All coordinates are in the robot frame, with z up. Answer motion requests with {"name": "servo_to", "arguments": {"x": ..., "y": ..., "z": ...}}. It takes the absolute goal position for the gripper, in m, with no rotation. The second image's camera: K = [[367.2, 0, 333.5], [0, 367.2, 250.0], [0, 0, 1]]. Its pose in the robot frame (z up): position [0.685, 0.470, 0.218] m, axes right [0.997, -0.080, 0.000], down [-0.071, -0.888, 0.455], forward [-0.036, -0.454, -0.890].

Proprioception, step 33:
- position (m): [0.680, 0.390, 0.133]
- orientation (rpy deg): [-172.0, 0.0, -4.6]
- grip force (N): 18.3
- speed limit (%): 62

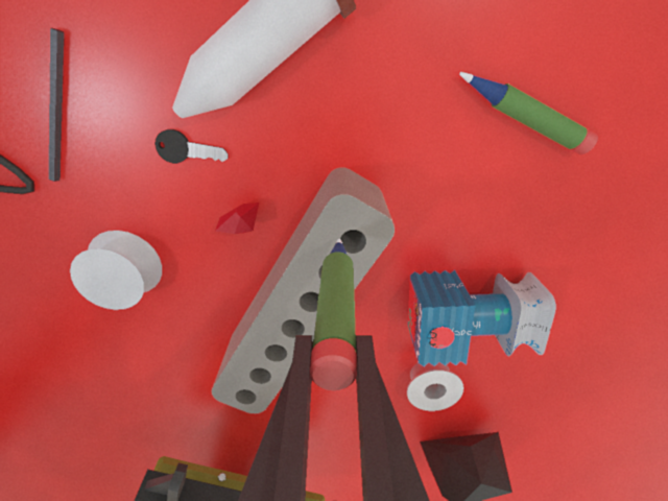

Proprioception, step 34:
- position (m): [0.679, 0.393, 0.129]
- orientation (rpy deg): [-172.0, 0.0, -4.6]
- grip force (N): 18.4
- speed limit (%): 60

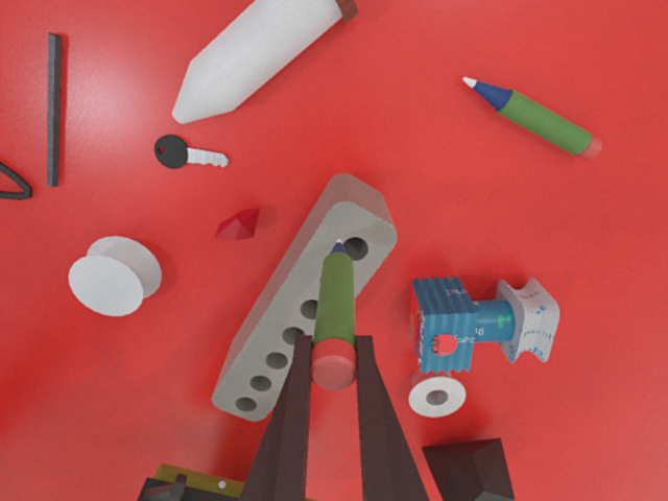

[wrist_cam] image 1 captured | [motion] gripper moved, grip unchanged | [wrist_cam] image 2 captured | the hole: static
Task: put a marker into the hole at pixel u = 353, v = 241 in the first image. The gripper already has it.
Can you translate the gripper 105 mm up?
{"name": "servo_to", "arguments": {"x": 0.679, "y": 0.393, "z": 0.234}}
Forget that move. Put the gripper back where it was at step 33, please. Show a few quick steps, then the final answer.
Now at [0.679, 0.393, 0.129]
Move by [0.001, -0.003, 0.004]
x: 0.679 + 0.001 = 0.680
y: 0.393 - 0.003 = 0.390
z: 0.129 + 0.004 = 0.133
So: {"name": "servo_to", "arguments": {"x": 0.680, "y": 0.390, "z": 0.133}}
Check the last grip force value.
18.4 N
